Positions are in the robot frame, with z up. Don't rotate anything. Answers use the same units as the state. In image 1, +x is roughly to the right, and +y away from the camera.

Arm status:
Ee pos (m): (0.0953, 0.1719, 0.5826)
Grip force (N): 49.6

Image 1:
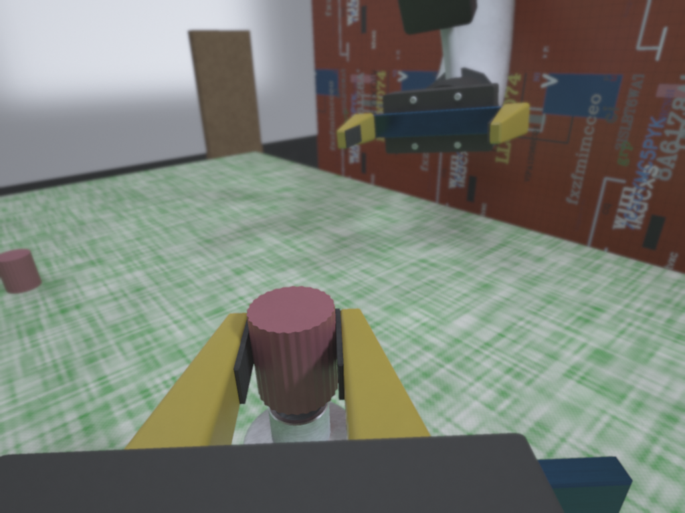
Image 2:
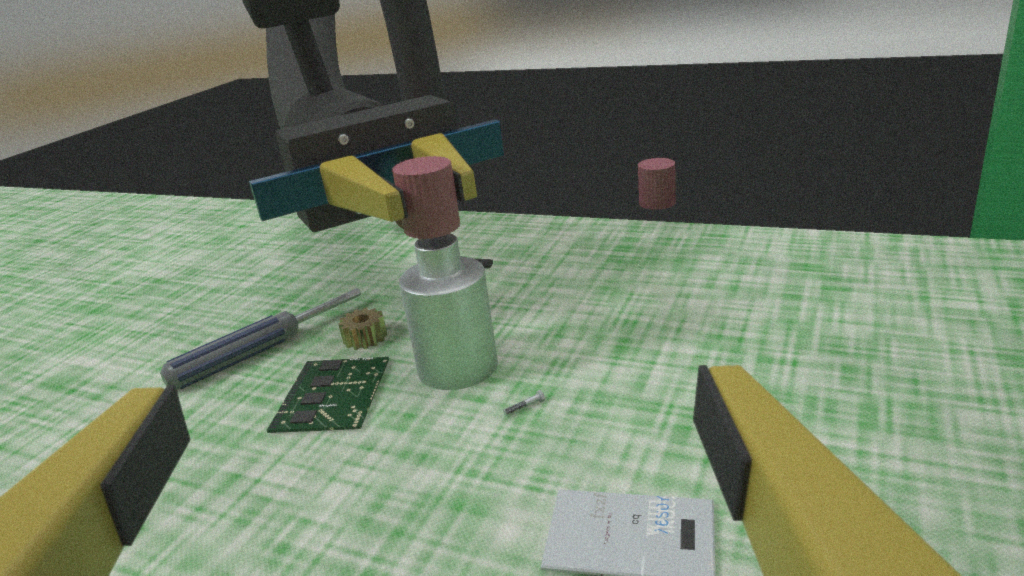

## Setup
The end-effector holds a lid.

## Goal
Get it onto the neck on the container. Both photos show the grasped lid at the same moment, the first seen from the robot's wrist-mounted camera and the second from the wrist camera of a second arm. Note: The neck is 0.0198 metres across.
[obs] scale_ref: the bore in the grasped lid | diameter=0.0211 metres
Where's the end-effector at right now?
(0.0953, 0.1719, 0.5826)

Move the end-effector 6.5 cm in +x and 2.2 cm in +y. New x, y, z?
(0.1603, 0.1939, 0.5826)
